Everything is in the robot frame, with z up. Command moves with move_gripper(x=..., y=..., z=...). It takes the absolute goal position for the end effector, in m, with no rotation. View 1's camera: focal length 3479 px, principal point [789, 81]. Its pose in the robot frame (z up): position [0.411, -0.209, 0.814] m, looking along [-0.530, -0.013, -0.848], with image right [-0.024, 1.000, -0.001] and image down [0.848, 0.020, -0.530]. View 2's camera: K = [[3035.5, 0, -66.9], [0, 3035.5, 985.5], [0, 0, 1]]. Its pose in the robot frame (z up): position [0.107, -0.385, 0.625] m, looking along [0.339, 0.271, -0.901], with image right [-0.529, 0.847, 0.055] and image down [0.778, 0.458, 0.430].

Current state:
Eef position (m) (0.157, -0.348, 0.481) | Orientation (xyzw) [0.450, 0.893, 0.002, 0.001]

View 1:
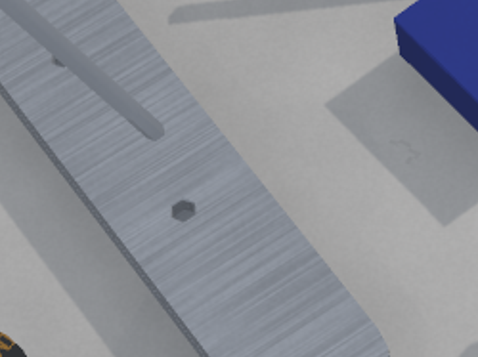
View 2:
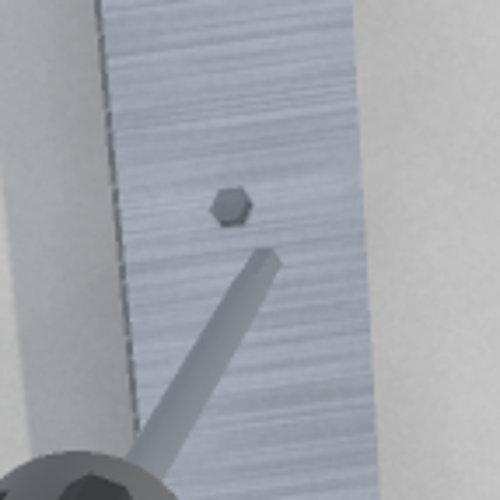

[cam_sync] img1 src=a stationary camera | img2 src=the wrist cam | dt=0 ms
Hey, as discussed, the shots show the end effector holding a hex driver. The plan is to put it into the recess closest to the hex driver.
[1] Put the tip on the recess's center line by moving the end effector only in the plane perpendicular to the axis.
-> move_gripper(x=0.157, y=-0.348, z=0.481)
